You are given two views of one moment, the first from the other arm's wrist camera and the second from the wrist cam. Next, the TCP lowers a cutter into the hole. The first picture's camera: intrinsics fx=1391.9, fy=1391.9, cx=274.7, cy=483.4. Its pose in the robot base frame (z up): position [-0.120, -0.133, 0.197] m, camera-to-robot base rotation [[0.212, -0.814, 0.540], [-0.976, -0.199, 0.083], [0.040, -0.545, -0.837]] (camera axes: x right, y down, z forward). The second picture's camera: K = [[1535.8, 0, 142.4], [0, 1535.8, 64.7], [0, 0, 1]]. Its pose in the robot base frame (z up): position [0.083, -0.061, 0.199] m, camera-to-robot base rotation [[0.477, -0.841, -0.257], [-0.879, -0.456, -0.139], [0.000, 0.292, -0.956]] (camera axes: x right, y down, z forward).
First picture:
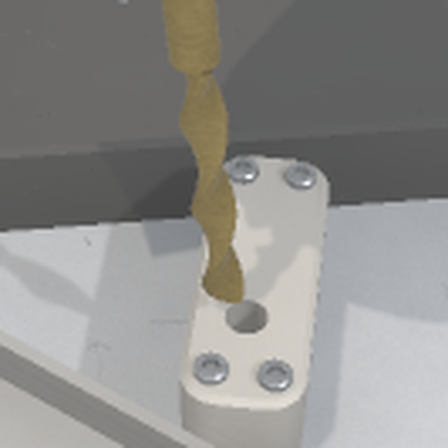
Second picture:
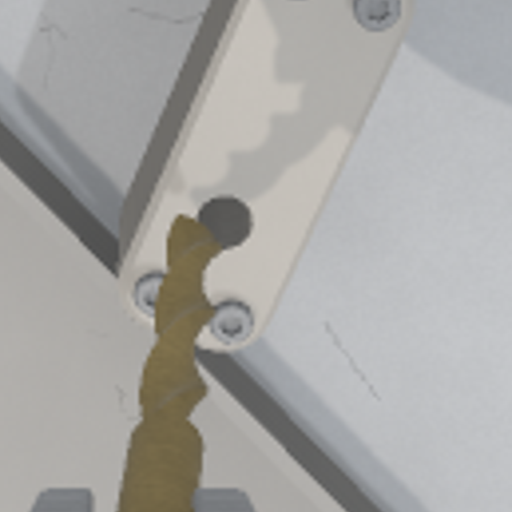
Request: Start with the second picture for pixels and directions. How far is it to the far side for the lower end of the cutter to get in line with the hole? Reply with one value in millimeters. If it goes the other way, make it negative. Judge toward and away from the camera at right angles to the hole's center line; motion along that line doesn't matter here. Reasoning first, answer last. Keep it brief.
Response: The second picture: leading end at (196, 234), hole at (224, 222)
The first picture: leading end at (223, 293), hole at (246, 317)
Let g be the gap along the axis, d the offset away from the second picture's camera, and s the offset to the right in the second picture
s ≈ -3.5 mm
In the second picture it looks 1.0 mm out along the axis: 0.39 g + 0.92 d + 0.02 s = 1.0
In the first picture it looks 3.5 mm out along the axis: 0.64 g - 0.7 d + 0.31 s = 3.5
Solving: g = 5.8 mm, d = -1.3 mm
=> 1.3
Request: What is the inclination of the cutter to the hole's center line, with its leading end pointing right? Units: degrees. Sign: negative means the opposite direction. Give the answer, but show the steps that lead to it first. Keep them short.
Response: Leading end at (196, 234)
50 mm back along its center line: (164, 457)
If it were straight, that would be at (215, 458)
The difference has a component of 50.2 px left
At about 11.24 px/mm, that's 50.2 / 11.24 = 4.5 mm
Its rear end leans asin(4.5 / 50) = 5° that way, so its leading end points right
=> 5
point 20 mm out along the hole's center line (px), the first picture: (249, 231)
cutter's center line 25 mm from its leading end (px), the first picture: (210, 182)
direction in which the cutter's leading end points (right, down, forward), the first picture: [0.05, 0.52, 0.85]
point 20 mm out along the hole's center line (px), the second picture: (233, 292)
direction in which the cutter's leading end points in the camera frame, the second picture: [0.09, -0.29, 0.95]
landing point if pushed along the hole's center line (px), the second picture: (194, 216)
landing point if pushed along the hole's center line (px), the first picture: (223, 317)
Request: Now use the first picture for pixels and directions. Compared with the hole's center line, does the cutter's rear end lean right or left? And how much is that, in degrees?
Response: left, 5°
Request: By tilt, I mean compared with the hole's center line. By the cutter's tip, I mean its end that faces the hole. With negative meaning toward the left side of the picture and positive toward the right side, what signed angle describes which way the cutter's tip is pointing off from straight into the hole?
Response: +5°
